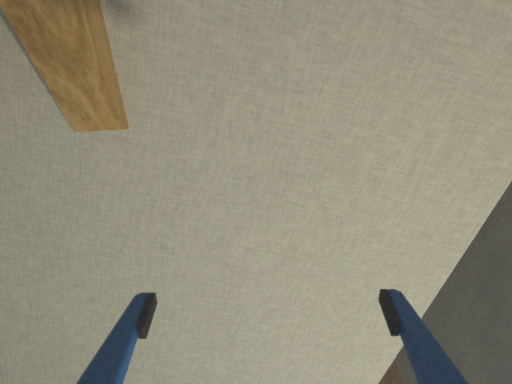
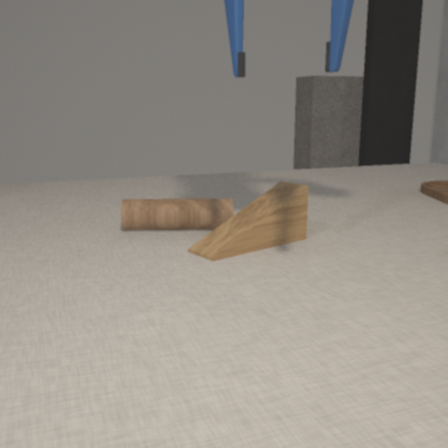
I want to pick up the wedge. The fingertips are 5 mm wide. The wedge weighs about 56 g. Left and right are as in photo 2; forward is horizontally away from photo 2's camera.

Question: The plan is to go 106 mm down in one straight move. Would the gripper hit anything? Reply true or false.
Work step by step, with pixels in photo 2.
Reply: Path of the gripper's tip: [281, 74] to [277, 249]
Height above the table: 137 mm to 30 mm
Nothing is in the way.
Answer: false
